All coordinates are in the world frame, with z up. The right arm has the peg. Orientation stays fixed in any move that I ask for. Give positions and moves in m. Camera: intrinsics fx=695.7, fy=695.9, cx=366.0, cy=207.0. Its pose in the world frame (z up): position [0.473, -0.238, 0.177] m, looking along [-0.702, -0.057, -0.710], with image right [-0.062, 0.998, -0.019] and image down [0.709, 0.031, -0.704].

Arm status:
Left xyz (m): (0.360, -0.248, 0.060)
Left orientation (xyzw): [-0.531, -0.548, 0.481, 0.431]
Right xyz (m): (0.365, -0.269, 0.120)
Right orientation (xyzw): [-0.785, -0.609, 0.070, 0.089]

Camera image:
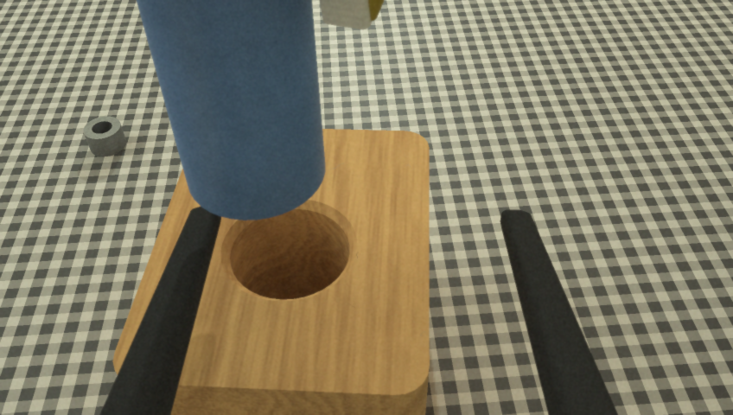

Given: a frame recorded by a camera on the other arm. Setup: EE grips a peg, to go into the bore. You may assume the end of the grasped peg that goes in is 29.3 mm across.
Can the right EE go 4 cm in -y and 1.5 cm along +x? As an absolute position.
(0.380, -0.309, 0.120)
